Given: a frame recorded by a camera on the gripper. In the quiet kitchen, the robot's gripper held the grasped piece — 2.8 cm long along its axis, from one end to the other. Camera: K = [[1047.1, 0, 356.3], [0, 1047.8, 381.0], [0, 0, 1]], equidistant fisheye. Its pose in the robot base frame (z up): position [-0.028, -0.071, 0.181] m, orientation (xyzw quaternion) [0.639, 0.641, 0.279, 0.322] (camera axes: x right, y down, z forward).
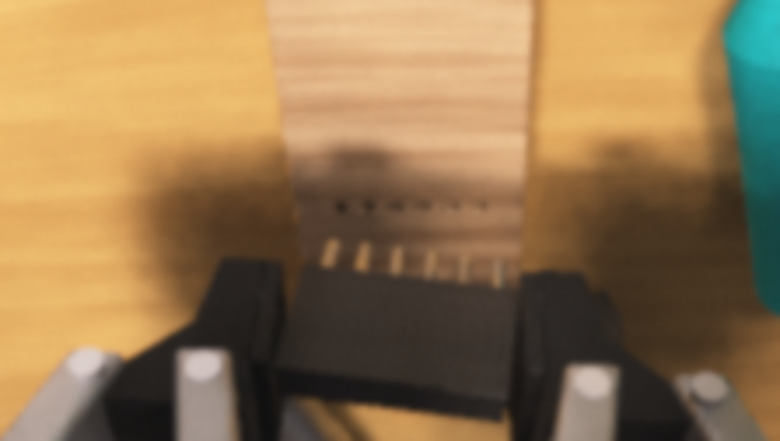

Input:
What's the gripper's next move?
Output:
Tilt the grasped piece's rear end 6.2 degrees right, pivoting on its leading end. Twist it 3.7 degrees counterclockwise, as seen from its rear end. Move the grasped piece 0.1 cm left and 1.7 cm away from the camera. Then slide it straight in.

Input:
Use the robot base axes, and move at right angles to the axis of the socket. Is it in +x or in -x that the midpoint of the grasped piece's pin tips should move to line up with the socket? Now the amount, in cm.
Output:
+x, 1.7 cm

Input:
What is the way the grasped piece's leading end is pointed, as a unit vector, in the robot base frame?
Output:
[0.00, 0.11, -0.99]

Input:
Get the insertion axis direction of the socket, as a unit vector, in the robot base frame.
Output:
[0.00, 0.00, -1.00]
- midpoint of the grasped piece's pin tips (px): (415, 254)
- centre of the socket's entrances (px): (409, 207)
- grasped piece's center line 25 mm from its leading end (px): (392, 379)
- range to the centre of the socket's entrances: 19.4 cm
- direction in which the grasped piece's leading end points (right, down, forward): [0.16, -0.76, 0.63]
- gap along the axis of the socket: 3.1 cm
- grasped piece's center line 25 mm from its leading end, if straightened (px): (412, 380)
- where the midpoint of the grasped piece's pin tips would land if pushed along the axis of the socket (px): (418, 133)
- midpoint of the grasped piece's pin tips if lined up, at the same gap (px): (405, 330)
